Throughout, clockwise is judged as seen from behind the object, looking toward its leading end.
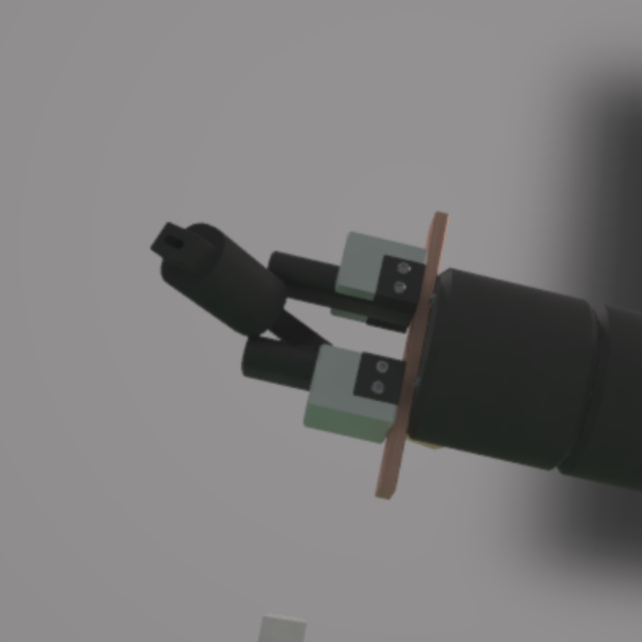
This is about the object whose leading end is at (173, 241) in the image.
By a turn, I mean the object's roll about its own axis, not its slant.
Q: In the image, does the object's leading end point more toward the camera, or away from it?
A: toward

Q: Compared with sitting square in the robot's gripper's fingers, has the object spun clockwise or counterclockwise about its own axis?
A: counterclockwise
